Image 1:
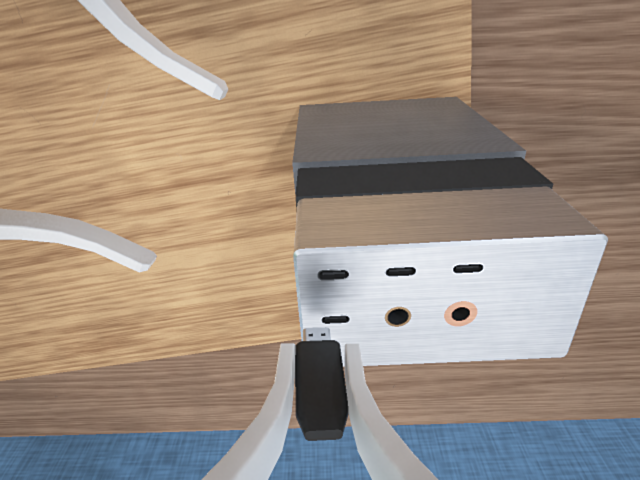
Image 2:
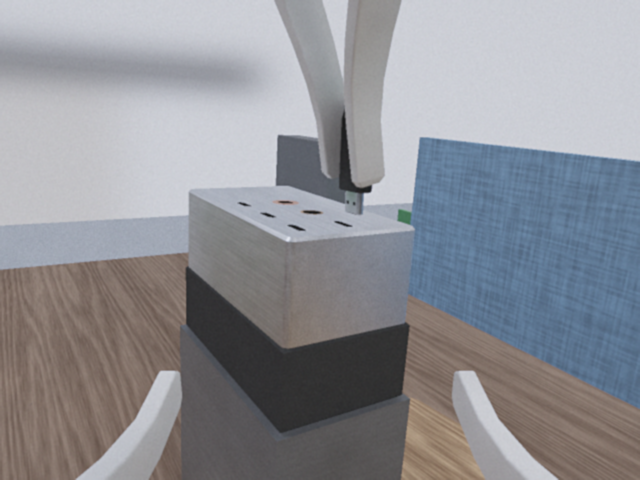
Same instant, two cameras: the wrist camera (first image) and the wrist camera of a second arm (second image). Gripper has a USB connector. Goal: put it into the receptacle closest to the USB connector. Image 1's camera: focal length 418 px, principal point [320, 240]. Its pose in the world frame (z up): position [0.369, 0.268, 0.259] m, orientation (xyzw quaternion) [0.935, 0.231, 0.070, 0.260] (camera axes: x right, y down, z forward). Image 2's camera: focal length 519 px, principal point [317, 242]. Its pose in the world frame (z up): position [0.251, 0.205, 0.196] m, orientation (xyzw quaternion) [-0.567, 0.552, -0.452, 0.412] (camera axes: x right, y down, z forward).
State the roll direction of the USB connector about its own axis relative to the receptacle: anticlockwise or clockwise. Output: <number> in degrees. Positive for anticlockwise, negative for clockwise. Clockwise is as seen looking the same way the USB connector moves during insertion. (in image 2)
-3

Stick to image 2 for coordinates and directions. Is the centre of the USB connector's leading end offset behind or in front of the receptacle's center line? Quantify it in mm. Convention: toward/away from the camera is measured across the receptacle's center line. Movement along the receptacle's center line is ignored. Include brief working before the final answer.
Image 2: tip at [353, 213], receptacle at [343, 224]
Image 1: tip at [316, 330], receptacle at [335, 319]
Let g be the gap along the axis, d the offset away from image 2's camera, and s the offset to the right in image 2
s ≈ 3.1 mm
In image 2 it looks 3.6 mm out along the axis: 0.98 g + 0.21 d = 3.6
In image 1 it looks -6.0 mm across the axis (right is positive): 0.8 d - 0.6 s = -6.0
Solving: g = 4.8 mm, d = -5.2 mm
=> In front, 5.2 mm

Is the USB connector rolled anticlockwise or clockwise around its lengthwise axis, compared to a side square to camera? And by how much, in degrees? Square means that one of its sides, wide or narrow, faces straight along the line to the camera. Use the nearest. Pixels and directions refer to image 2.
Anticlockwise, 33°

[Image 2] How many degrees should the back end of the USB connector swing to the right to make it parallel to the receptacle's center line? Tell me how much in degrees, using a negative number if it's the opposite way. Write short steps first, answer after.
Tip at [353, 213]
10 mm back along its center line: [355, 181]
If it were straight, that would be at [356, 181]
The difference has a component of 0.8 px to the left
At about 3.25 px/mm, that's 0.8 / 3.25 = 0.2 mm
Its back end leans asin(0.2 / 10) = 1° that way, so its tip points to the right
=> 1
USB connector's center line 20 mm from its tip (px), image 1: [320, 383]
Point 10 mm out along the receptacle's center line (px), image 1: [337, 342]
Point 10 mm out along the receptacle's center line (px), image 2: [345, 193]
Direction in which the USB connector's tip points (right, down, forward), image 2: [-0.03, 0.98, 0.21]
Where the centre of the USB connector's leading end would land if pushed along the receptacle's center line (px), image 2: [352, 228]
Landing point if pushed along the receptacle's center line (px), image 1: [316, 319]

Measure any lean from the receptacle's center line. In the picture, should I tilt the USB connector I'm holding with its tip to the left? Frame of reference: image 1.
No

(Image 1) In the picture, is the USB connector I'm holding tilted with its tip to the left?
Yes
